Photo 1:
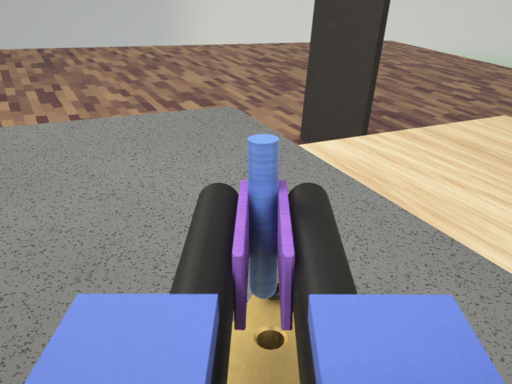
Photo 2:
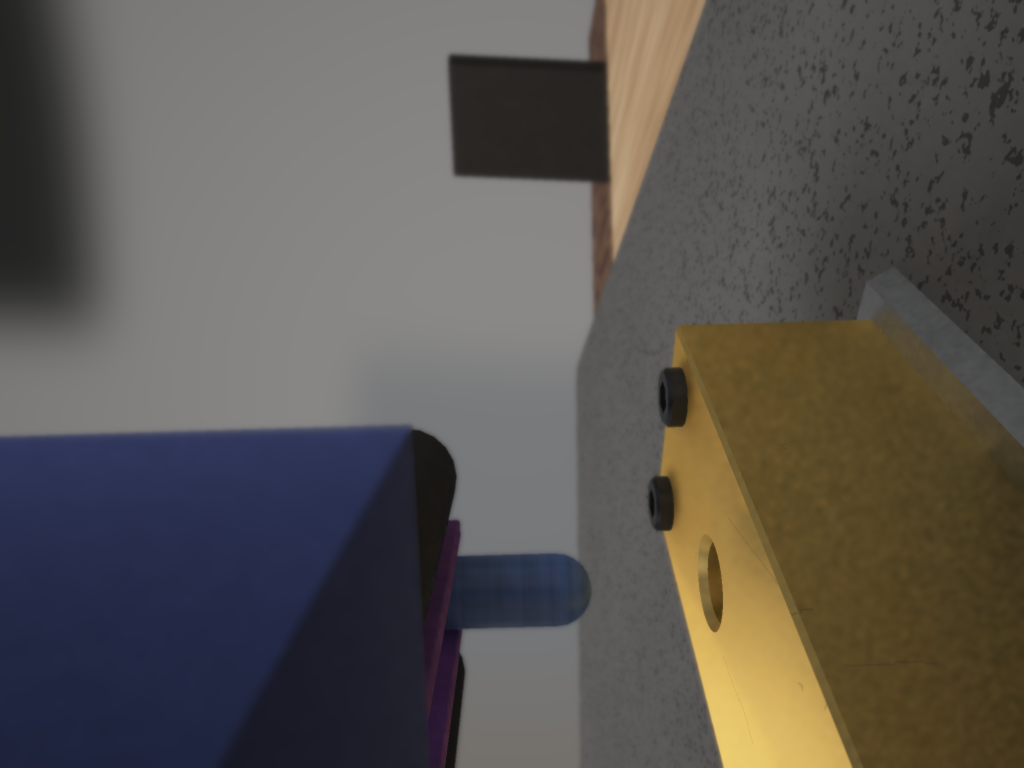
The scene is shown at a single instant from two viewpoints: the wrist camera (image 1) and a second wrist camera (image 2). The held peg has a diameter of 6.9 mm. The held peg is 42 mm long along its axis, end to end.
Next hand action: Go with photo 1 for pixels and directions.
Move the held peg 2 mm to the right and 3 mm toward the viewer. Then slide it straight in.
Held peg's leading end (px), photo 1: (263, 296)
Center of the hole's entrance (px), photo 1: (270, 337)
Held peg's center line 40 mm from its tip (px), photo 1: (263, 145)
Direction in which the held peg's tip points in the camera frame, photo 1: [0.01, 0.91, 0.42]
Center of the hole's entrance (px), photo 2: (709, 582)
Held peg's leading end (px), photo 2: (591, 588)
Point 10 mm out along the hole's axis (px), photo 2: (600, 585)
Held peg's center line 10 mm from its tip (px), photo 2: (487, 591)
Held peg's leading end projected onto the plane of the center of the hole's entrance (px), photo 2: (700, 585)
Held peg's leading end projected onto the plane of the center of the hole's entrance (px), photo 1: (263, 328)
